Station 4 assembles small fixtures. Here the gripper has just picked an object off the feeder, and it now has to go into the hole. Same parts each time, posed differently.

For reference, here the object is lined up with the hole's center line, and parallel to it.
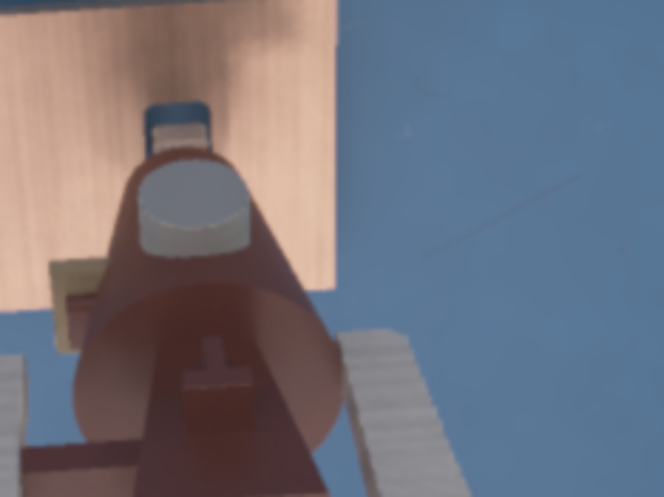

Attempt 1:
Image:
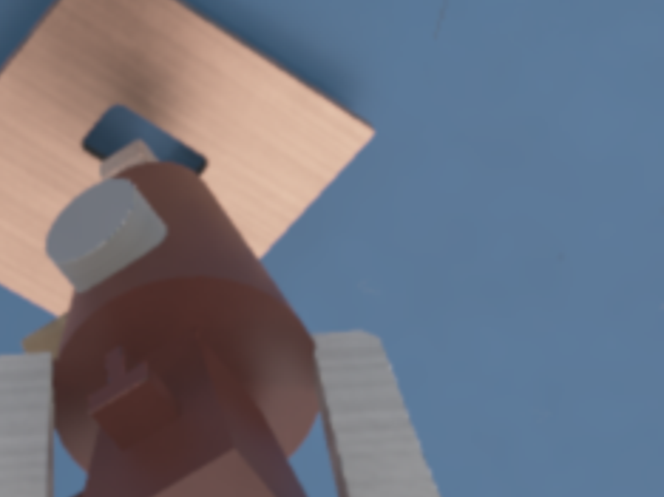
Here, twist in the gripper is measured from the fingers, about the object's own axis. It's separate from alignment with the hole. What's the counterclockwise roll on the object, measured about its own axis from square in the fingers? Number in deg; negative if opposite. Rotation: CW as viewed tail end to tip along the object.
30
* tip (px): [149, 189]

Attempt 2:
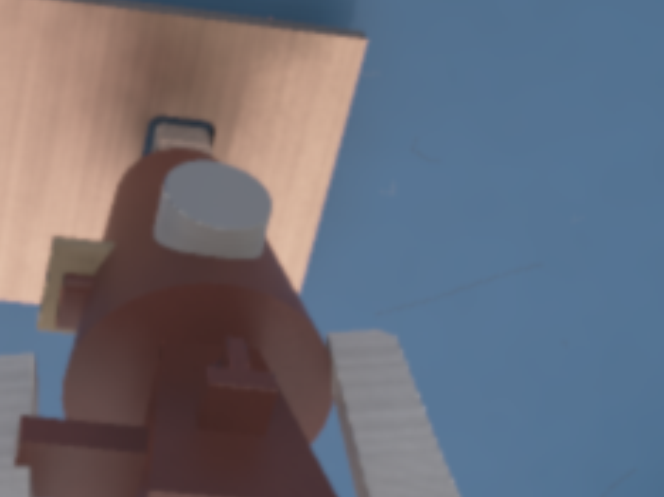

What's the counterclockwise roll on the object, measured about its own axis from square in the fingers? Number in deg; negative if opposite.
-13
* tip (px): [172, 171]

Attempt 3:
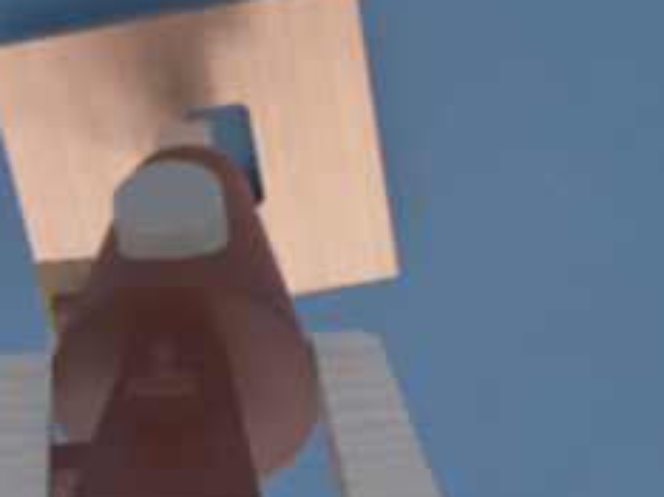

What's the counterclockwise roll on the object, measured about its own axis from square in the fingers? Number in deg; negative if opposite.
5
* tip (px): [188, 167]
